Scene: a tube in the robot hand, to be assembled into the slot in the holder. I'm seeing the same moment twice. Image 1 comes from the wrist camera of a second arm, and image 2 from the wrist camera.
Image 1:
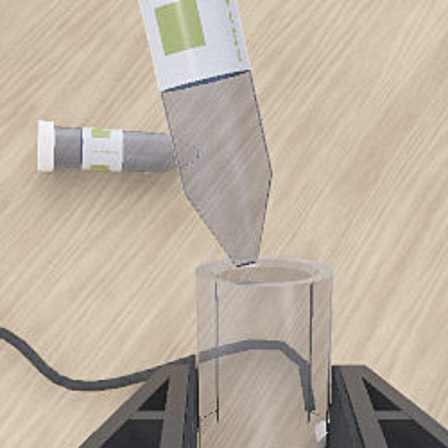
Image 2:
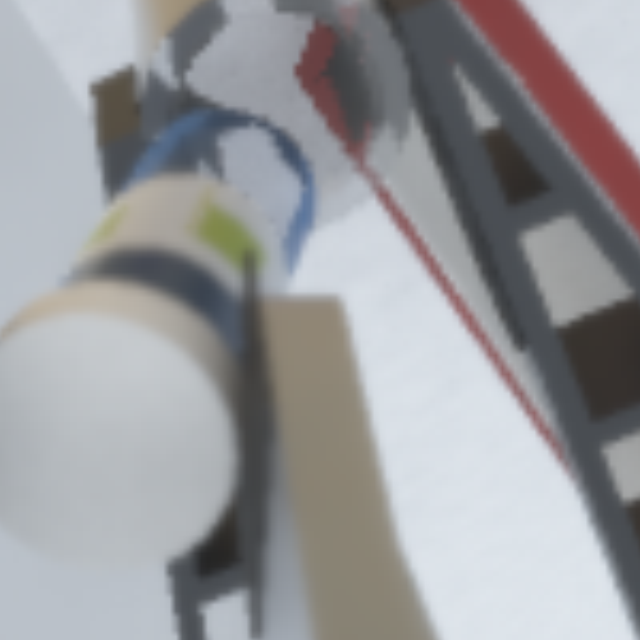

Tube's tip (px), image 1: [246, 264]
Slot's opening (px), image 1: [264, 270]
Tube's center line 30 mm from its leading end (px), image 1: [204, 75]
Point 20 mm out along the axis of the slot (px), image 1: [265, 145]
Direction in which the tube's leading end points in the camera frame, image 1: [0.23, 0.94, 0.26]
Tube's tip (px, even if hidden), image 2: [252, 146]
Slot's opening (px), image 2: [276, 110]
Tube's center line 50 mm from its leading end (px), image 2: [126, 385]
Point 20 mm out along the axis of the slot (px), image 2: [298, 188]
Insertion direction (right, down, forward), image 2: [0.00, -0.44, 0.90]
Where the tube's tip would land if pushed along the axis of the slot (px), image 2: [251, 141]
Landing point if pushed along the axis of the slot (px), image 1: [246, 272]
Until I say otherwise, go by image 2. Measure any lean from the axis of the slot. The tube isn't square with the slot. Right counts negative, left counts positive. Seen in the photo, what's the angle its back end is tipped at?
13.3°
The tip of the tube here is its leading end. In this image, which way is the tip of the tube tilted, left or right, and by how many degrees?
Right, 13.3 degrees
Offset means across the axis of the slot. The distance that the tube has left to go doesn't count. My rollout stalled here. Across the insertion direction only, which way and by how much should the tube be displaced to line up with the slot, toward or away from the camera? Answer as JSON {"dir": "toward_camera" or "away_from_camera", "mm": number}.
{"dir": "toward_camera", "mm": 2.0}
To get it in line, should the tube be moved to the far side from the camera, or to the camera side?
To the camera side, 2.0 mm.
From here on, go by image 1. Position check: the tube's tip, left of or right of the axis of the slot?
Left
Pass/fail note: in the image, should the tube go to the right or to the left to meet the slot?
To the right
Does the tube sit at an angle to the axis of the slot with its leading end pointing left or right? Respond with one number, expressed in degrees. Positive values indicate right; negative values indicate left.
+12.8
